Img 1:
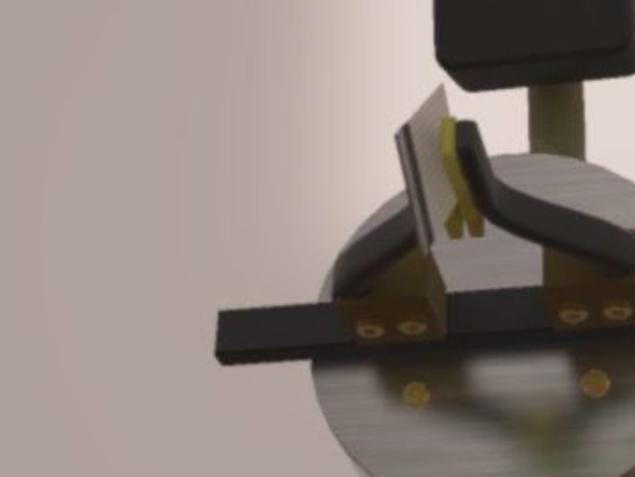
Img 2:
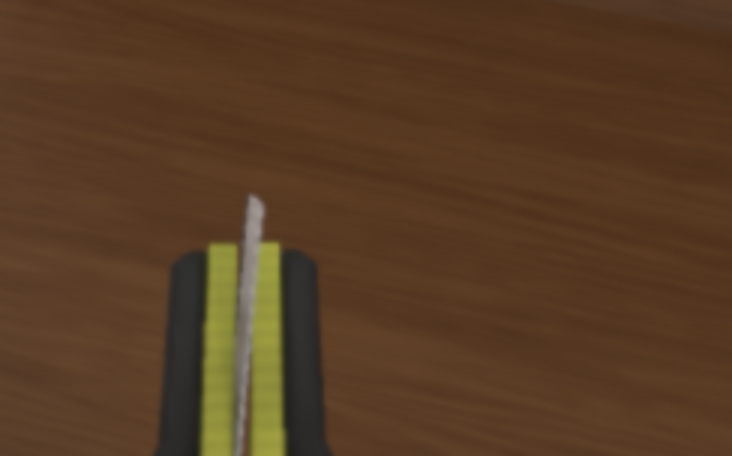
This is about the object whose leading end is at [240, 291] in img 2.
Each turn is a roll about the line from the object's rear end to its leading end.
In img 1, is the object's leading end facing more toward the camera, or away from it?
toward

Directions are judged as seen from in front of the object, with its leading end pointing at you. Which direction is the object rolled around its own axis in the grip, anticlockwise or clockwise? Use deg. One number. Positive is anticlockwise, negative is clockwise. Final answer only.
5

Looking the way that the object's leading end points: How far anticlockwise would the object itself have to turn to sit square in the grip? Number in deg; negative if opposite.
5
